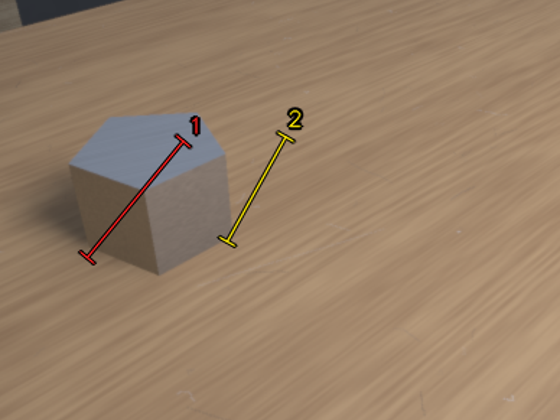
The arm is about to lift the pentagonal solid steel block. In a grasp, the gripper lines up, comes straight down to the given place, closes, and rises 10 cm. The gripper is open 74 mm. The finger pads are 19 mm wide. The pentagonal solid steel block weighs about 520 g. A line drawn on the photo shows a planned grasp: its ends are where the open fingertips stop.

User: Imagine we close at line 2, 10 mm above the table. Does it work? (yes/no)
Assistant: no
